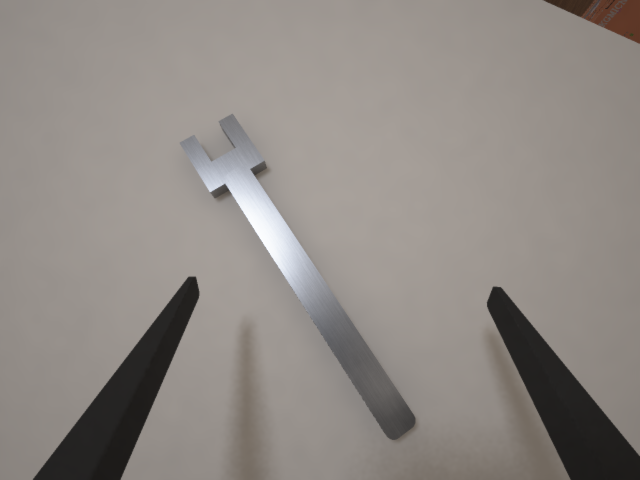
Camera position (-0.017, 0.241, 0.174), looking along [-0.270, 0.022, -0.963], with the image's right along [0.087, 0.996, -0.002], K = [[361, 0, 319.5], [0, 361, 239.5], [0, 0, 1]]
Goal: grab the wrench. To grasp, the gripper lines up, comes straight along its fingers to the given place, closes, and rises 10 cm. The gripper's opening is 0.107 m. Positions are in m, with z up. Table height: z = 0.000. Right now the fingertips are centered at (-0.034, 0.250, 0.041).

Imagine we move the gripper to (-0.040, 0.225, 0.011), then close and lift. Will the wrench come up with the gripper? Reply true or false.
false
